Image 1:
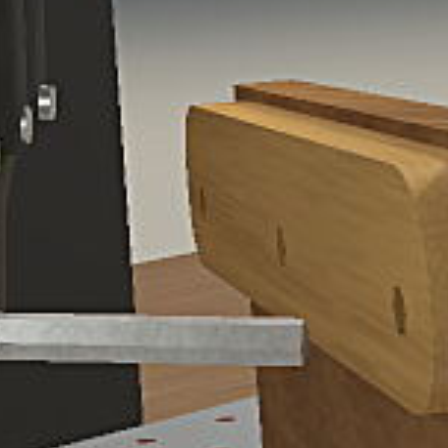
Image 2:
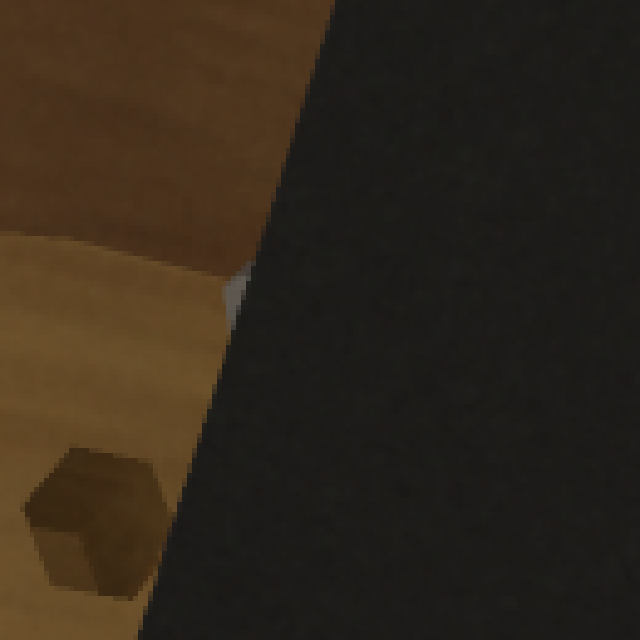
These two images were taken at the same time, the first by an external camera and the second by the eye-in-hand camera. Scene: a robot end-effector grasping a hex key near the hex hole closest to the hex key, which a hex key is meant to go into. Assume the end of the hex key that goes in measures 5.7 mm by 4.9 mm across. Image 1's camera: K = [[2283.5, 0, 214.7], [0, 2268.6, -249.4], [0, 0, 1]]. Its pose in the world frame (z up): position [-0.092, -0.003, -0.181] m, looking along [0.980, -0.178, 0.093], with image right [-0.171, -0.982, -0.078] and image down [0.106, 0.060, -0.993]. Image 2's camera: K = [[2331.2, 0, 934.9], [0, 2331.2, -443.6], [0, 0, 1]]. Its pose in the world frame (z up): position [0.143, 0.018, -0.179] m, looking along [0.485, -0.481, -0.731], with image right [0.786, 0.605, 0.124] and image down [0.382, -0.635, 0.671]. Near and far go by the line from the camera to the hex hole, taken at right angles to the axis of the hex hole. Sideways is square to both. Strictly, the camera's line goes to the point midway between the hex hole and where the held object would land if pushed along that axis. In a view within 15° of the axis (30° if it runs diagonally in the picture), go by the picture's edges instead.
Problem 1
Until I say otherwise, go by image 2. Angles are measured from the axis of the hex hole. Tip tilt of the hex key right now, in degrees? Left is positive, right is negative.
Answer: +17°
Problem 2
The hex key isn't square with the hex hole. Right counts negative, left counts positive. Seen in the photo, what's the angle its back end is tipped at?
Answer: -17°
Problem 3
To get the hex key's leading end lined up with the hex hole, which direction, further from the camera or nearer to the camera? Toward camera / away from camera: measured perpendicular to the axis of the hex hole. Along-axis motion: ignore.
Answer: Nearer
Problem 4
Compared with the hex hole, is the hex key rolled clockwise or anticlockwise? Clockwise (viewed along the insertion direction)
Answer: Clockwise
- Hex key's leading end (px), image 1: [306, 342]
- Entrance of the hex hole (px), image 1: [399, 310]
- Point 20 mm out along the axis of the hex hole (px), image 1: [232, 327]
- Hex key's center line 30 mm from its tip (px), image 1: [55, 337]
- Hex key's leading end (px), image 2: [271, 325]
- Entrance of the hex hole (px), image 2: [102, 521]
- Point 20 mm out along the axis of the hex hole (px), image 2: [352, 270]
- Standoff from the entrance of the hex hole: 11.3 mm
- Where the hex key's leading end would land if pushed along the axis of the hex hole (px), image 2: [139, 459]
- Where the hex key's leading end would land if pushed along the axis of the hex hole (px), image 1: [398, 332]
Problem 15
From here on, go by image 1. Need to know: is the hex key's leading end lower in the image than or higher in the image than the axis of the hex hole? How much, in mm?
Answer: Lower, 2.6 mm
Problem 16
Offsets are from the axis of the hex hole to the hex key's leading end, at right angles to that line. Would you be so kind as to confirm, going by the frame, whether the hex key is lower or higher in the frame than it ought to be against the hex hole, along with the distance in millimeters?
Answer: Lower, 2.6 mm
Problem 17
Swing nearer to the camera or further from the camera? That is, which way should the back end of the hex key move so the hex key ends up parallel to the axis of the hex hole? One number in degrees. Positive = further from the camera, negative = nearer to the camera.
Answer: -16
